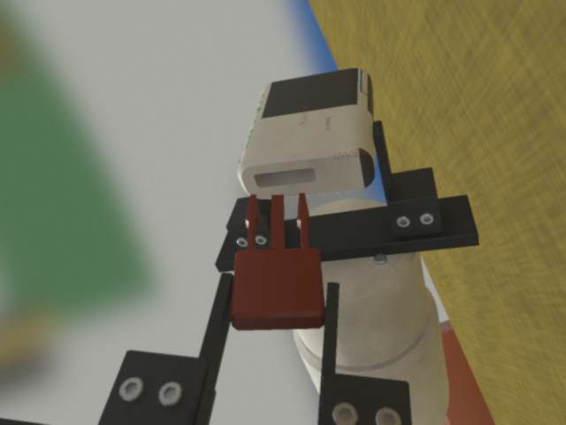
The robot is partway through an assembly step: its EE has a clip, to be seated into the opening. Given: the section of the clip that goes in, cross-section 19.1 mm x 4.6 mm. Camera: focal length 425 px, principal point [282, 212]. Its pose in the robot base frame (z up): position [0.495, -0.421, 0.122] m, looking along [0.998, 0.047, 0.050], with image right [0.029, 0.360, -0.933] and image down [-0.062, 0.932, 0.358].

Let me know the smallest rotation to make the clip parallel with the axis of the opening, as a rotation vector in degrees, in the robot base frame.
[5, 6, 1]
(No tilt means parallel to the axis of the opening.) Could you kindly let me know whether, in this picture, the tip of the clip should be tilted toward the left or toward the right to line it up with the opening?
The tip should be tilted toward the right.
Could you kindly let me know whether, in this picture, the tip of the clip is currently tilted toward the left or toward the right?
The tip is tilted toward the left.
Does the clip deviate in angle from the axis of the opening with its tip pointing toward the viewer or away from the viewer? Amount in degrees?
3° away
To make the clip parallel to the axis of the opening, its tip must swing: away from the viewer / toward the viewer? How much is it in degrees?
3° toward
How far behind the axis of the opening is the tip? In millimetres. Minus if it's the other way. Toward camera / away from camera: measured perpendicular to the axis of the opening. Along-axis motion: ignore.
1.9
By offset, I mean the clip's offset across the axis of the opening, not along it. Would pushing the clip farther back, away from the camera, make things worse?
Yes
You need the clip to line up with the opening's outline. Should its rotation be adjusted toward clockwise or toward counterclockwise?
It should be adjusted toward counterclockwise.
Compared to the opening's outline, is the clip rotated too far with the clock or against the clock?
with
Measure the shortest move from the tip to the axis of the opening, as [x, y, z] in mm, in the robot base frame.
[-1.2, -0.6, -1.5]
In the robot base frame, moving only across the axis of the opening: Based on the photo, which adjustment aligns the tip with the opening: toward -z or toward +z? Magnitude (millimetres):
1.5 mm -z
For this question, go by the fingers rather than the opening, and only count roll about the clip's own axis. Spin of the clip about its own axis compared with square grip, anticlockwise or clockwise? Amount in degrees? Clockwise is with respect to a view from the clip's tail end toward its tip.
0°
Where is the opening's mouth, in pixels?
[284, 178]
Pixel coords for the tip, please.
[277, 198]
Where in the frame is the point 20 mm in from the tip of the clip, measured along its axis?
[278, 246]
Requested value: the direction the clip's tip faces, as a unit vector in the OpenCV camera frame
[-0.01, -0.70, 0.71]
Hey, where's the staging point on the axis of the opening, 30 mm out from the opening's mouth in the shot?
[271, 249]
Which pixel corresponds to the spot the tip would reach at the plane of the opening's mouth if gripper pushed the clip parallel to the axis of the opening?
[281, 181]
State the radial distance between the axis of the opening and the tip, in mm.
2.1
